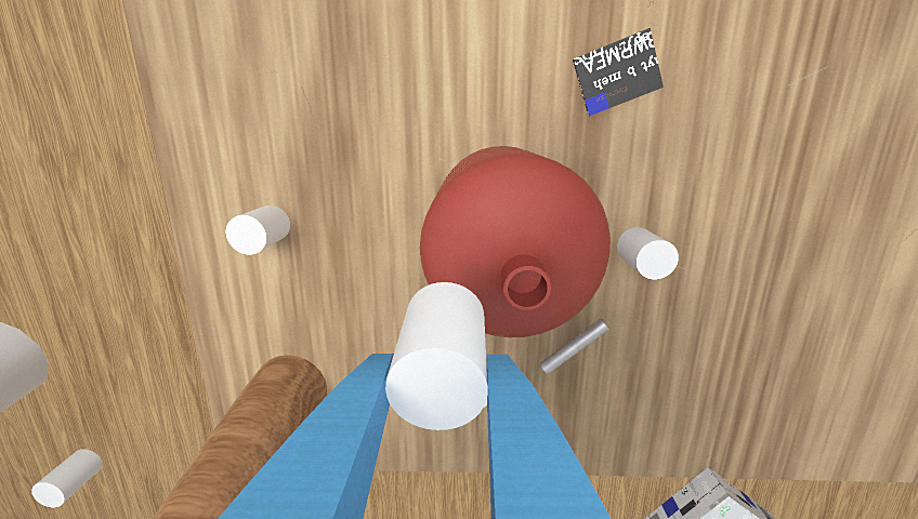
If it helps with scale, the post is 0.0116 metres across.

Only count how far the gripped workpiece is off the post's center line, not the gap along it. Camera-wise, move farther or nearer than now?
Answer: Nearer
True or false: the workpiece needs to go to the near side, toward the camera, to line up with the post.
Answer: True
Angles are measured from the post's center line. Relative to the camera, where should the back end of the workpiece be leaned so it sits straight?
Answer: Toward the camera
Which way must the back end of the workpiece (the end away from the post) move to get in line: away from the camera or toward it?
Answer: Toward it
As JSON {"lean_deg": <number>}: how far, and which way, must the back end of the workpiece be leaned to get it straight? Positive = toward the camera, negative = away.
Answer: {"lean_deg": 5}
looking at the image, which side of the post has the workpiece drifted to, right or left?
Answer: left
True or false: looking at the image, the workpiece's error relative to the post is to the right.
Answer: False
